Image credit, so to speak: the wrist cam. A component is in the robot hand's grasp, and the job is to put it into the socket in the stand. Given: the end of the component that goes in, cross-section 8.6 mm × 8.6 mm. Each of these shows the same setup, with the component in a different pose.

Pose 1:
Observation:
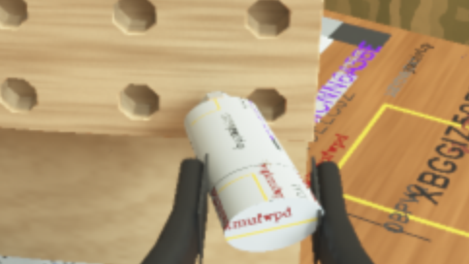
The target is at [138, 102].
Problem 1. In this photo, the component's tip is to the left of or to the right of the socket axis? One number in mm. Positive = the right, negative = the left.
19

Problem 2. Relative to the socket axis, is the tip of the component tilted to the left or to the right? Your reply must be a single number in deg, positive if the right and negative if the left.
-9.9
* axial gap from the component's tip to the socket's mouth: 3 mm

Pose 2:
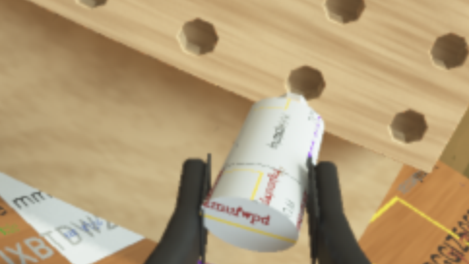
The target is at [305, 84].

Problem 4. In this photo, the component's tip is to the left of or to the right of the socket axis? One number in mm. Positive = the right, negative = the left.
-4

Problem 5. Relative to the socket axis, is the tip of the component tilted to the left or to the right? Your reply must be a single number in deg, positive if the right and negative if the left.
5.7
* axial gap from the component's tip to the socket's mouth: 21 mm

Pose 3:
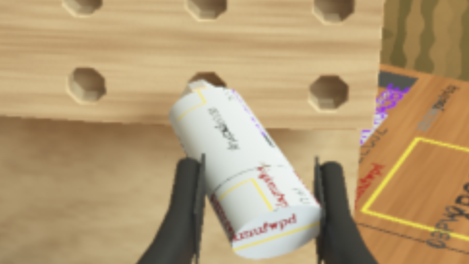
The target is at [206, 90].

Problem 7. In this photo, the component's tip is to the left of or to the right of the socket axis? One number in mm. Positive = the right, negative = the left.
-2

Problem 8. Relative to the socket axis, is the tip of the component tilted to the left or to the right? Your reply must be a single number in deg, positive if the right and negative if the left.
-17.1
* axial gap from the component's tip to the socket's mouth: 12 mm

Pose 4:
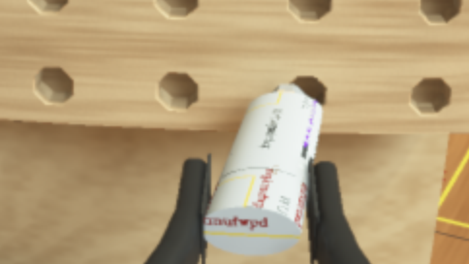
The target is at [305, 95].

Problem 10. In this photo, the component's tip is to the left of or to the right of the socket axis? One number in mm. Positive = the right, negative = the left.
-4

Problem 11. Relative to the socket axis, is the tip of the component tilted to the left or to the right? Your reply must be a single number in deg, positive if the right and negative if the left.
7.4
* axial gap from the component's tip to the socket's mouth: 2 mm

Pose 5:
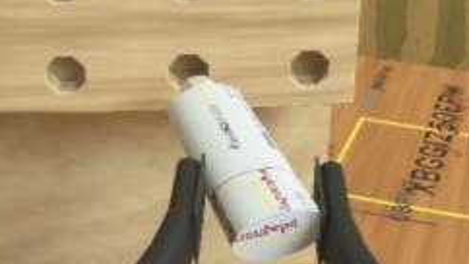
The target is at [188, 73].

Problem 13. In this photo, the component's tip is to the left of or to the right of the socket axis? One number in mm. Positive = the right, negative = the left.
1

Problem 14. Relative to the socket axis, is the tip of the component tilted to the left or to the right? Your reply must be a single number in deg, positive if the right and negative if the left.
-9.4
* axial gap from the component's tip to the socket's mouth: 13 mm

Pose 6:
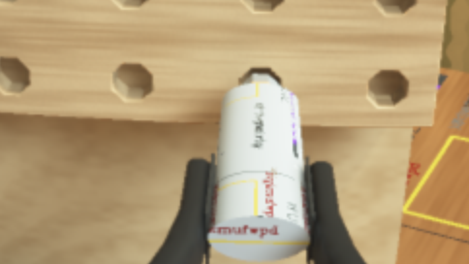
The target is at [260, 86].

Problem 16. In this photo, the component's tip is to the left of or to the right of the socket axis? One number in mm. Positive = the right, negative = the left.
0

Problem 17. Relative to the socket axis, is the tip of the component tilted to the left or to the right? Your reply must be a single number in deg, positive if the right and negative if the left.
0.0
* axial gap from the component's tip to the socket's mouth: 2 mm

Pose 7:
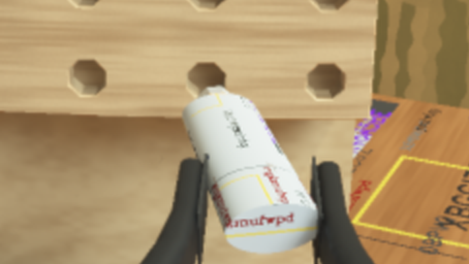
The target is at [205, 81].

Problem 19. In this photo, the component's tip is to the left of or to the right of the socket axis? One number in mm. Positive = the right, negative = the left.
2

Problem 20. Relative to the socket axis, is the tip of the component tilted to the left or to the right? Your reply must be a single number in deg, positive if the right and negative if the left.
-10.6
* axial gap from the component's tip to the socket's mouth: 16 mm

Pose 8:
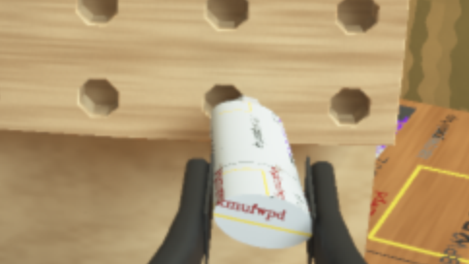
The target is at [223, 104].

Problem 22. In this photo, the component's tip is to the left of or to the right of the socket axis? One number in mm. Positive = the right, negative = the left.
5

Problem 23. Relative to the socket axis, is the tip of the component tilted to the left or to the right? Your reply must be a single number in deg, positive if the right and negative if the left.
-2.6
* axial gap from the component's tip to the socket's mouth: 3 mm
